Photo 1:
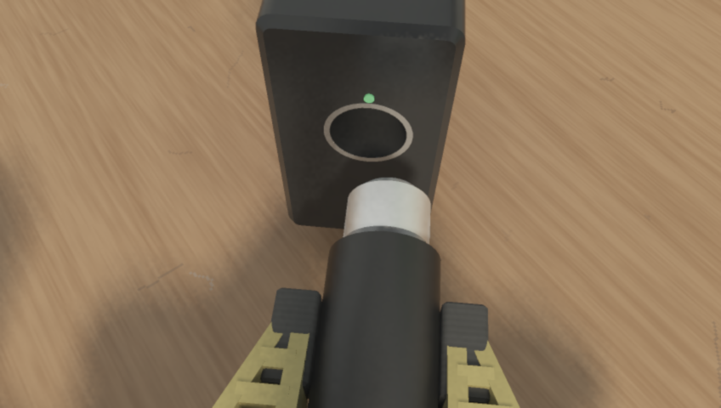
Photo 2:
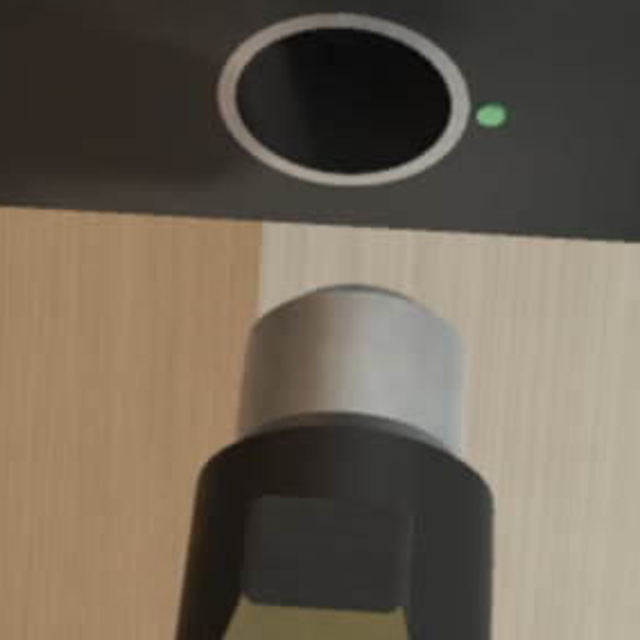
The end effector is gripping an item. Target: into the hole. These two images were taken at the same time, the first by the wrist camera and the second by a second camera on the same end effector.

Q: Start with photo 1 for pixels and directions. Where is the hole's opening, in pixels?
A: (368, 134)
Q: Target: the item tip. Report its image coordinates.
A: (389, 194)
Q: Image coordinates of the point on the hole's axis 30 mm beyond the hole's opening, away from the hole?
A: (353, 262)
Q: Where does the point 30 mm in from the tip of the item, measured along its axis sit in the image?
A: (377, 347)
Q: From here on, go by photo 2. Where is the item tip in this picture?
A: (358, 328)
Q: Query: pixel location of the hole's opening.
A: (342, 104)
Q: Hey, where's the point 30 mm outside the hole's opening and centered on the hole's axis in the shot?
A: (309, 455)
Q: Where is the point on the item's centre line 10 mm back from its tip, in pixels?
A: (348, 449)
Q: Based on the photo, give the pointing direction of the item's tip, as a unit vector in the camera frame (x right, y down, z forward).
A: [0.09, -0.83, 0.54]
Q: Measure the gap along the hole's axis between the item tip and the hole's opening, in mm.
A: 16.2 mm
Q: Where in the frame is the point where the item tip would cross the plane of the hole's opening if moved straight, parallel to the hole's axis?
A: (372, 154)
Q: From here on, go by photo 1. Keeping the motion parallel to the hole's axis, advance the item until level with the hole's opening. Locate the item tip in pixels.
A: (395, 128)
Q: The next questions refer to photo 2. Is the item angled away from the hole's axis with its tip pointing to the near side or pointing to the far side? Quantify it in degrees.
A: 0.0°
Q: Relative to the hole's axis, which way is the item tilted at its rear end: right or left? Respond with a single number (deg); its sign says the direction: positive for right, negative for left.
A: 0.0
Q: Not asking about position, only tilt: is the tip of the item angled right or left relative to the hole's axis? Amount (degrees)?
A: 0.0°
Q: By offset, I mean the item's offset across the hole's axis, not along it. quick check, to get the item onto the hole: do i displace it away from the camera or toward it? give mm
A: toward the camera, 5.4 mm
